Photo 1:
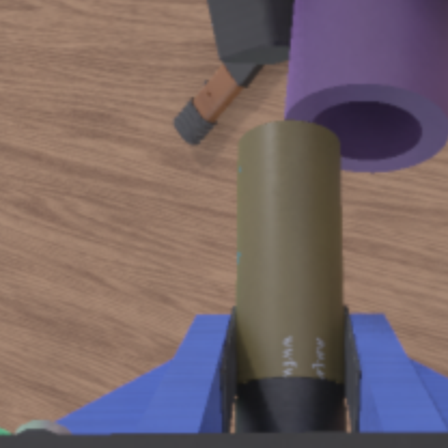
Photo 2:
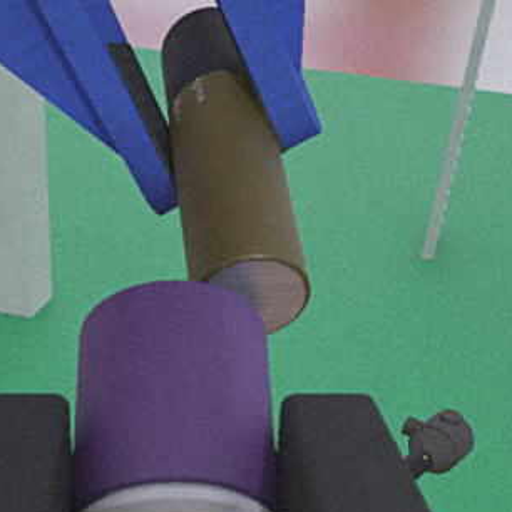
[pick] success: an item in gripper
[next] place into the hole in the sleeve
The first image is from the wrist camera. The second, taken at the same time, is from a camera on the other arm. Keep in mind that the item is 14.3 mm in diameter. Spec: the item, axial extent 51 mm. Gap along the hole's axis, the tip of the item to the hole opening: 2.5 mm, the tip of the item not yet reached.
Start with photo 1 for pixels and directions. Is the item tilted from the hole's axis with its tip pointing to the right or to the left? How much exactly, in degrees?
5 deg left
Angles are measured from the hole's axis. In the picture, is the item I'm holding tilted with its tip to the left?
Yes
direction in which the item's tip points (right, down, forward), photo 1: [0.00, -0.98, 0.22]
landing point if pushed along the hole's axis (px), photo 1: [290, 129]
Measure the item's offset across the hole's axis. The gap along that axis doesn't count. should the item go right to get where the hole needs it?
yes
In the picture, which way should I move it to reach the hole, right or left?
right
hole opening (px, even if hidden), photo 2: [172, 343]
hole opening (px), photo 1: [365, 132]
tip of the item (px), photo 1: [289, 145]
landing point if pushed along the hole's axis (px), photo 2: [252, 317]
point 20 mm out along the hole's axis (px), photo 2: [171, 223]
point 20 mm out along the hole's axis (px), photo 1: [356, 268]
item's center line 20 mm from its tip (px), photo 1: [289, 282]
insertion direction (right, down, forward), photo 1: [0.08, -0.97, 0.22]
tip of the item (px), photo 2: [251, 301]
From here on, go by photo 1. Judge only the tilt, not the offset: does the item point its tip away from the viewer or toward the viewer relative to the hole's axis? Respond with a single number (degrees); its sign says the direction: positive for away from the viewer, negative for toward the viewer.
0
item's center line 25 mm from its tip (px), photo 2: [227, 163]
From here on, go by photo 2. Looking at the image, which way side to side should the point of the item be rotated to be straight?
Left
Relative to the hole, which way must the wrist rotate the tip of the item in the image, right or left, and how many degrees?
Left, 4 degrees
